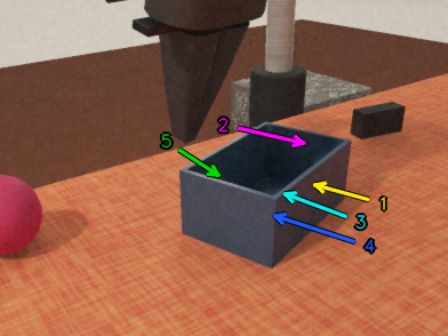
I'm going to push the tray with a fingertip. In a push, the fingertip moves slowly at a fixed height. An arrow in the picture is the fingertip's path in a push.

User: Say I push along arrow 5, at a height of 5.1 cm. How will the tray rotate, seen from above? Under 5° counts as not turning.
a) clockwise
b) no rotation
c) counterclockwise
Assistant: c
